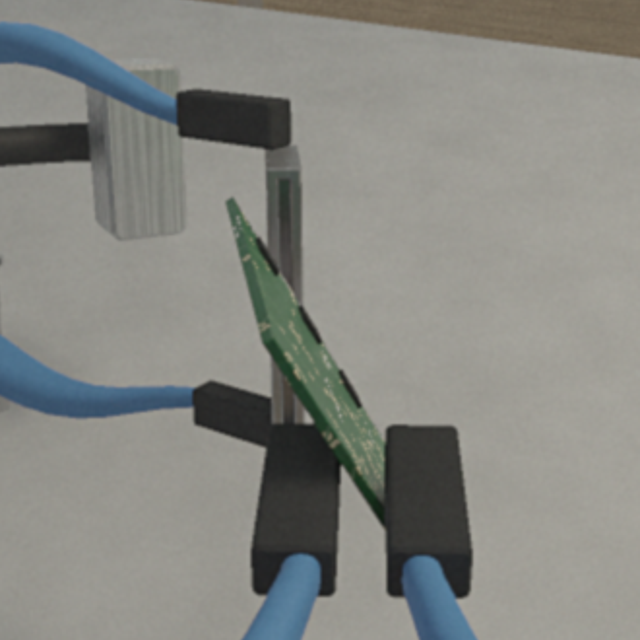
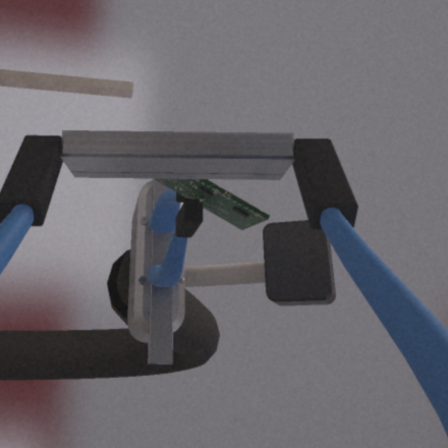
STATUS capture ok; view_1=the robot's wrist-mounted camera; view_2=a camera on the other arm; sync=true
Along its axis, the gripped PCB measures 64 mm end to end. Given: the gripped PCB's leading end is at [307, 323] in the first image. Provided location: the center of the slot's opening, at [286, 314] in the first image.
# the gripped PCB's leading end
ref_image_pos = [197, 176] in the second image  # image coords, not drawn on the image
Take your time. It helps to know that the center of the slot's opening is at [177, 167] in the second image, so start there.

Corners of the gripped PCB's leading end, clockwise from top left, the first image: [227, 204], [235, 199], [379, 430], [371, 435]
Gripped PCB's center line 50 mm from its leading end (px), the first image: [357, 456]
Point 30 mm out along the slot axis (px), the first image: [292, 372]
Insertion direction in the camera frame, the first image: [-0.10, -0.35, 0.93]
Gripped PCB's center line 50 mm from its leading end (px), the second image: [189, 193]
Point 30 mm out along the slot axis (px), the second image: [177, 189]
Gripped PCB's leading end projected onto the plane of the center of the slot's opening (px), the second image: [199, 157]
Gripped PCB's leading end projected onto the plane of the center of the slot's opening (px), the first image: [301, 283]
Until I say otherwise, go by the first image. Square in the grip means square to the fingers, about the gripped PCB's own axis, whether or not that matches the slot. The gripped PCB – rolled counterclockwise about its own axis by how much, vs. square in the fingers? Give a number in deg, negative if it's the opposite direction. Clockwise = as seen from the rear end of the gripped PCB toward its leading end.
+29.3
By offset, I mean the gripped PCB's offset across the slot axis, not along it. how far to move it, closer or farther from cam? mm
farther, 6.1 mm
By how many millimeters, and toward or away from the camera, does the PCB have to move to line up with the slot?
6.1 mm away from the camera.
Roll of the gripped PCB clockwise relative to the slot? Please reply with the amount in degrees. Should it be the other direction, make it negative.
-29.1
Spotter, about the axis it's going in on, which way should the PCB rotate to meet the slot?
Clockwise
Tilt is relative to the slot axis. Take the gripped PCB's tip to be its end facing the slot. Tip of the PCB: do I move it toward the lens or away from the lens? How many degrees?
Away from the lens, 1.9°
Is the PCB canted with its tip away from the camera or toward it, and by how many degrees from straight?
Tip toward the camera, 1.9°
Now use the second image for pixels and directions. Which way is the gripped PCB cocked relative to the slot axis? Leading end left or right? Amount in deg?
Right, 1.4°
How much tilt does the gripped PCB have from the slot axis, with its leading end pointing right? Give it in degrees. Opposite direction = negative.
+1.4
